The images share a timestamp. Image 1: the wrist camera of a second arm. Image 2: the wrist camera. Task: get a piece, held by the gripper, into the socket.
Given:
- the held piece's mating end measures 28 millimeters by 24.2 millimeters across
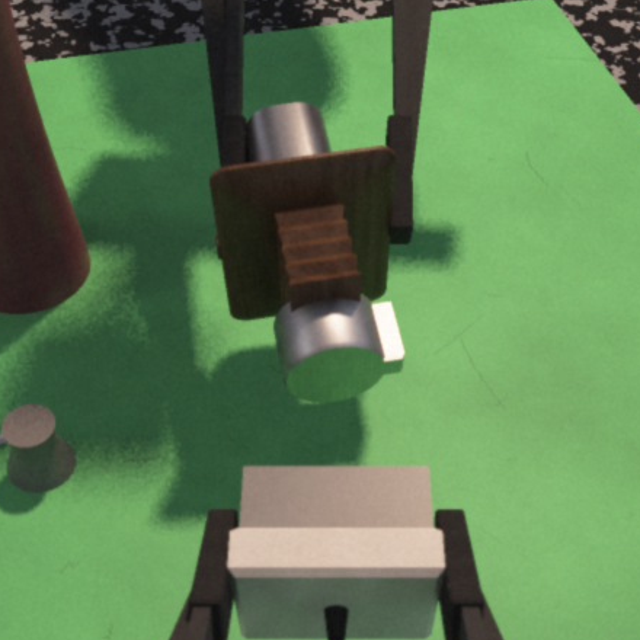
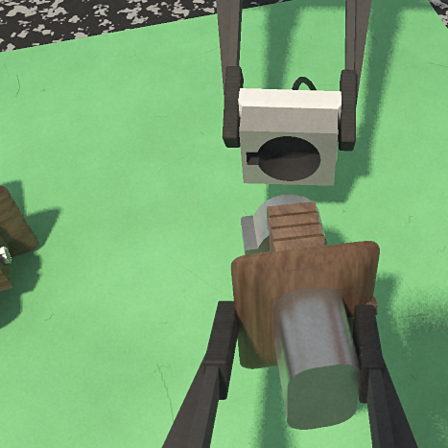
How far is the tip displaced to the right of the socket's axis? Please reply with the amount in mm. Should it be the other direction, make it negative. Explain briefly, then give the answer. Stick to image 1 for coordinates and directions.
Tip at (336, 375), socket at (336, 502)
Gap along the axis ≈ 31.4 mm
Pushed straight in, it lands at (336, 496)
Its miss has a component of 0.0 px to the left
Scale that way ≈ 4.77 px/mm
Offset = 0.0 / 4.77 = 0.0 mm
So: 0.0
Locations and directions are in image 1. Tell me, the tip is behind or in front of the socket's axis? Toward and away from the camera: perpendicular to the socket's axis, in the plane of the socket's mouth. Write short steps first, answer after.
Image 1: tip at (336, 375), socket at (336, 502)
Image 2: tip at (285, 217), socket at (288, 159)
Let g be the gap along the axis, d the offset away from image 1's camera, and s the offset to the right in image 1
s ≈ 0.0 mm
In image 1 it looks 28.7 mm out along the axis: 0.87 g - 0.49 d = 28.7
In image 2 it looks 20.6 mm out along the axis: 0.72 g + 0.7 d + 0.02 s = 20.6
Solving: g = 31.4 mm, d = -2.9 mm
So: in front
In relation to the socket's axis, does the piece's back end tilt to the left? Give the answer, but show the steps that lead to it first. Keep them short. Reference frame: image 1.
Tip at (336, 375)
50 mm back along its center line: (299, 212)
If it were straight, that would be at (336, 221)
The difference has a component of 36.2 px to the left
At about 3.89 px/mm, that's 36.2 / 3.89 = 9.3 mm
Its back end leans asin(9.3 / 50) = 11° that way, so its tip points to the right
So: yes
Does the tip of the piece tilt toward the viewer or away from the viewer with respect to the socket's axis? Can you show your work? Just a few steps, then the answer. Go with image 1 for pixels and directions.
Tip at (336, 375)
50 mm back along its center line: (299, 212)
If it were straight, that would be at (336, 221)
The difference has a component of 11.6 px toward the viewer
At about 2.85 px/mm, that's 11.6 / 2.85 = 4.1 mm
Its back end leans asin(4.1 / 50) = 5° that way, so its tip points away from the viewer
So: away
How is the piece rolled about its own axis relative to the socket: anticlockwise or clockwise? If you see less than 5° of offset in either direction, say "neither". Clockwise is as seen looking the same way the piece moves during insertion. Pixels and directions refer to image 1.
neither
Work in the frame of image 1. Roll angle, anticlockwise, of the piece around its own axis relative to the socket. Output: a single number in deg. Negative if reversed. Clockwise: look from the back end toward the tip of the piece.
0
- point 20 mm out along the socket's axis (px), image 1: (336, 423)
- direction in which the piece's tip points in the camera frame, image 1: [0.19, 0.83, -0.52]
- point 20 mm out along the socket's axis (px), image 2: (286, 198)
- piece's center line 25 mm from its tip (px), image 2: (296, 271)
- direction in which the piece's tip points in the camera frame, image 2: [-0.18, -0.70, 0.69]
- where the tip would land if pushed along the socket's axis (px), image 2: (288, 154)
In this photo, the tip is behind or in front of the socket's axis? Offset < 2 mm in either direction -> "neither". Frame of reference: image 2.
in front
